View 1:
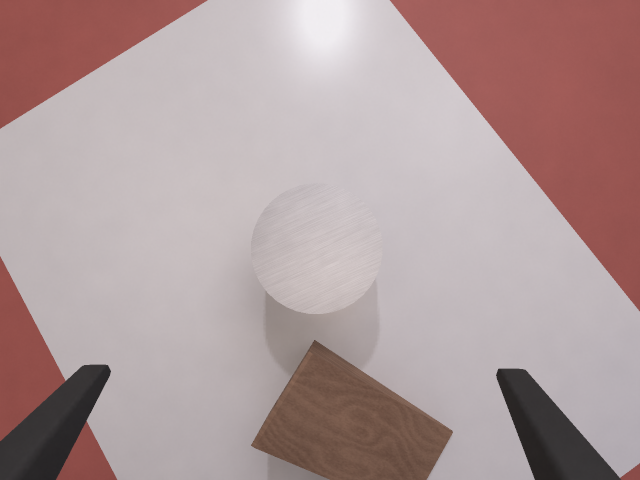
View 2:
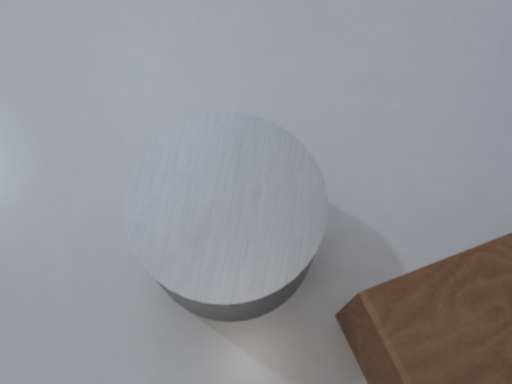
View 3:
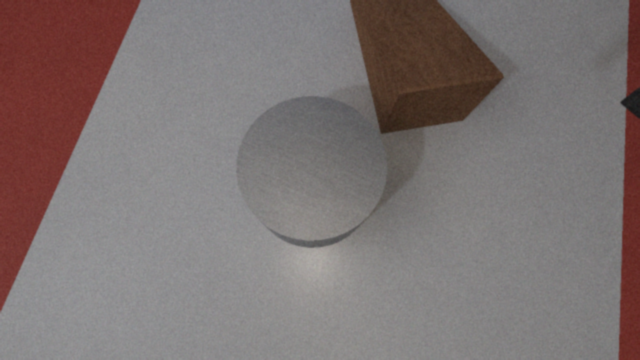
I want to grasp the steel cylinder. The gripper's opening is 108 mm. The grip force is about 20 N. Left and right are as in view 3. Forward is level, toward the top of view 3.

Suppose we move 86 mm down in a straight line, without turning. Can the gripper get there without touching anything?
Yes.
